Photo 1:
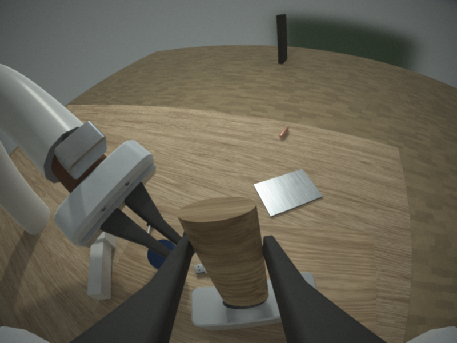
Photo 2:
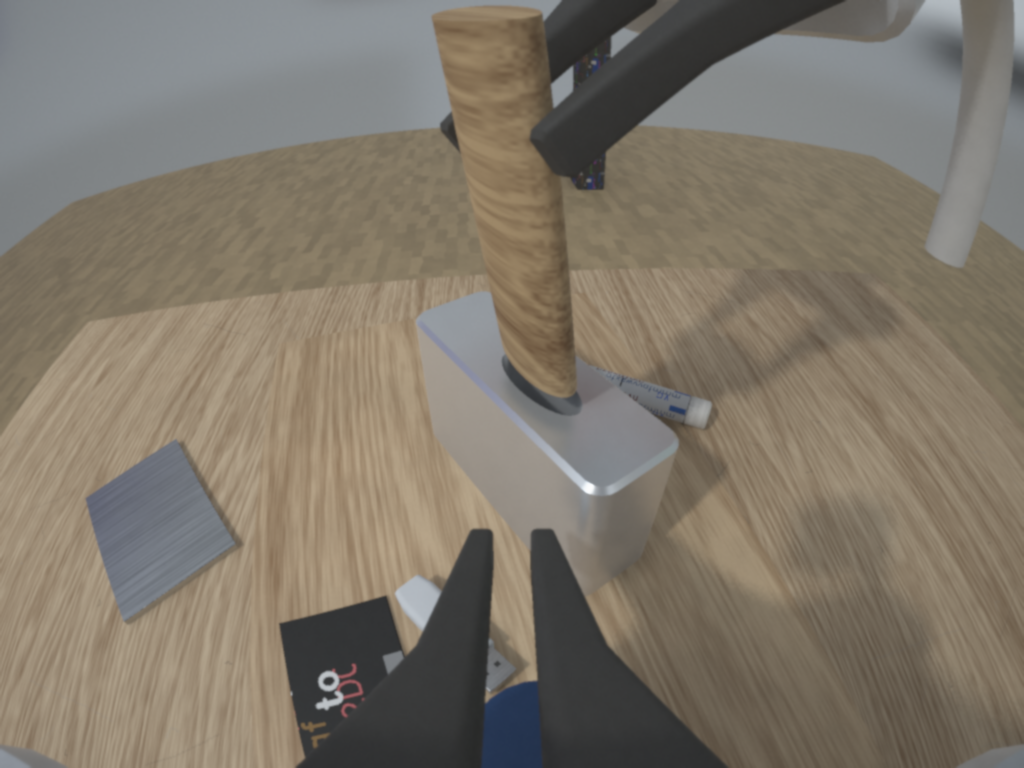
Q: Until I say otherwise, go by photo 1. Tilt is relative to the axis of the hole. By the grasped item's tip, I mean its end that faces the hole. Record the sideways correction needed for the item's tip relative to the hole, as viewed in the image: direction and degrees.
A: Left, 4°

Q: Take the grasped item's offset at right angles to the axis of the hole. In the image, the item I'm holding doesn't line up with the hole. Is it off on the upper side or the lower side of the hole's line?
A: upper

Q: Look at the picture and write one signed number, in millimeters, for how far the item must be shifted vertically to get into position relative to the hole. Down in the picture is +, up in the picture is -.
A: +1 mm

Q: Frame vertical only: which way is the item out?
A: Toward the top

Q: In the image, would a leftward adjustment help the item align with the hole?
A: Yes

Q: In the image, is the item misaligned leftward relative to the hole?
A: No

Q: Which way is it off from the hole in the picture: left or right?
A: Right

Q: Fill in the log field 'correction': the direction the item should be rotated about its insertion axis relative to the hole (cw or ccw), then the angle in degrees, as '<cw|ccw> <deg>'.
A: ccw 5

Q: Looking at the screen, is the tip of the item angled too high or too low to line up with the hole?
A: Too low
